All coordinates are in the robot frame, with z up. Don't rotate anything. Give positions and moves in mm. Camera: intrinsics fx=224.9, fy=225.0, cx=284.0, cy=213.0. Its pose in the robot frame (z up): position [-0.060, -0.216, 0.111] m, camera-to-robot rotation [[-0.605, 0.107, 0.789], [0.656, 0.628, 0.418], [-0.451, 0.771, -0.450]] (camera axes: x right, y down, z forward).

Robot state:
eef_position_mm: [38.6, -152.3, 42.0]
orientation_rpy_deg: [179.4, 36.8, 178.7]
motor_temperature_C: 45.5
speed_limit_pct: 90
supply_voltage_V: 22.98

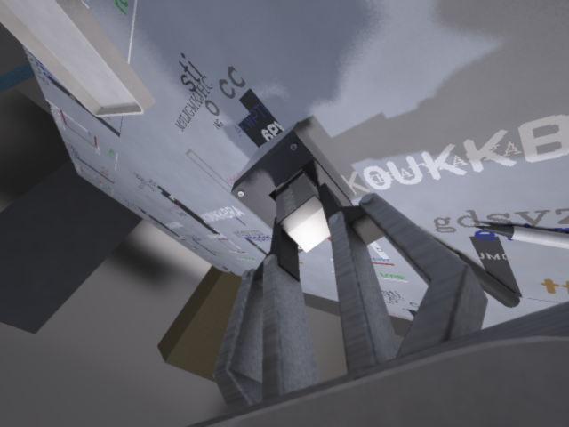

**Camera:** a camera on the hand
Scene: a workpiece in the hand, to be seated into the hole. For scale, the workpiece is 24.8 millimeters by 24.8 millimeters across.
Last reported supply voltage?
22.98 V
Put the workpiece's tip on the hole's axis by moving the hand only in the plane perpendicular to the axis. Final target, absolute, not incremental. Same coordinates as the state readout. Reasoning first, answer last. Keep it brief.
Now at [38.6, -152.3, 42.0]
Move by [3.6, 3.4, 3.1]
x: 38.6 + 3.6 = 42.2
y: -152.3 + 3.4 = -148.9
z: 42.0 + 3.1 = 45.1
So: [42.2, -148.9, 45.1]
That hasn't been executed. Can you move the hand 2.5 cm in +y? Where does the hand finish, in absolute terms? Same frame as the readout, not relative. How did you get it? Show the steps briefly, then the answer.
Now at [38.6, -152.3, 42.0]
Move by [0.0, 25.0, 0.0]
x: 38.6 + 0.0 = 38.6
y: -152.3 + 25.0 = -127.3
z: 42.0 + 0.0 = 42.0
So: [38.6, -127.3, 42.0]
